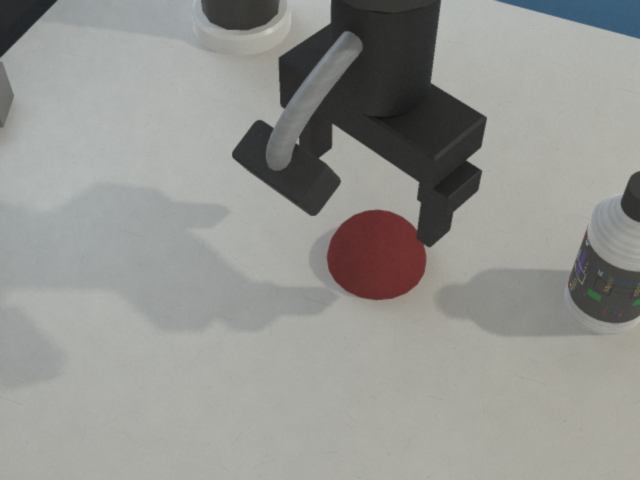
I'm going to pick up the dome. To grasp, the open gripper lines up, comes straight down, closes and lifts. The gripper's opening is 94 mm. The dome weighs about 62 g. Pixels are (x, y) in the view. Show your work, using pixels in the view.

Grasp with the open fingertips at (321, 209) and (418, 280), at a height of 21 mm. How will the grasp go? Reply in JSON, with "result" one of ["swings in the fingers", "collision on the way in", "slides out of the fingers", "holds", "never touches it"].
Way in: clear.
The fingers overlap it by 16 mm from their tips.
They meet a corner or a slope.
That's too steep for friction to hold.
Answer: {"result": "slides out of the fingers"}
